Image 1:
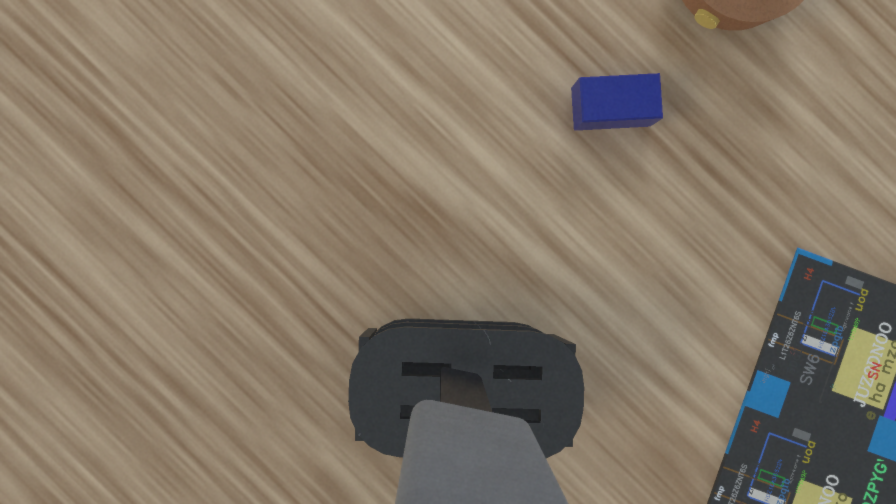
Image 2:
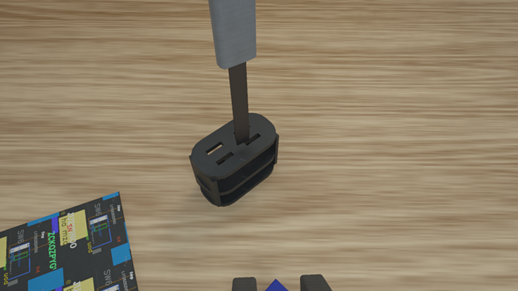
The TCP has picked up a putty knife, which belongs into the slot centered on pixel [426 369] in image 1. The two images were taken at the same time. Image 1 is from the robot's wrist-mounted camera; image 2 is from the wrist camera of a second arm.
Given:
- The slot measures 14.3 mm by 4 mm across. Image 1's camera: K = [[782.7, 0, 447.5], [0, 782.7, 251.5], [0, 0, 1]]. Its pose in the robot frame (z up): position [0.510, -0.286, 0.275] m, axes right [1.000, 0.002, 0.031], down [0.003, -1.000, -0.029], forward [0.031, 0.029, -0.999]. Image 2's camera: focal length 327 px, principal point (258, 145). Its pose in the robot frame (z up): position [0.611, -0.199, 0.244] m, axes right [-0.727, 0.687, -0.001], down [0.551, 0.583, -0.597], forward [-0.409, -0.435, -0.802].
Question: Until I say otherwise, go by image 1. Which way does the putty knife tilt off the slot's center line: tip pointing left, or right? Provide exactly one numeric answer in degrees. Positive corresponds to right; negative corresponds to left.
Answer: 1
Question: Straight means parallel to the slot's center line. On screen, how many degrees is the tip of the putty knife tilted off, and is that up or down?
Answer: 2°, up
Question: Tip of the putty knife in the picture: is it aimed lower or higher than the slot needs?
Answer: higher
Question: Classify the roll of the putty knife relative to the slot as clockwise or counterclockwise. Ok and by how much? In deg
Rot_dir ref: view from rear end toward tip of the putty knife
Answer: 10° clockwise
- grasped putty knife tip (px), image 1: (460, 371)
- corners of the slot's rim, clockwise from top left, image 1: (402, 361), (451, 363), (450, 377), (401, 375)
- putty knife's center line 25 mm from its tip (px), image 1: (462, 386)
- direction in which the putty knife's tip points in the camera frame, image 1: [-0.01, -0.01, 1.00]
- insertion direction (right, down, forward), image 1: [-0.03, 0.03, 1.00]
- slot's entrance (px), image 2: (252, 139)
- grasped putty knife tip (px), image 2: (242, 142)
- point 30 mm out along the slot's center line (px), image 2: (251, 112)
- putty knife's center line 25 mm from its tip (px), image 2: (241, 119)
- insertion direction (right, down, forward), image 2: [0.00, 0.60, 0.80]
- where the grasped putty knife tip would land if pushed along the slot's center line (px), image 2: (243, 146)
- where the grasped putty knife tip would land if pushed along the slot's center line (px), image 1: (459, 369)
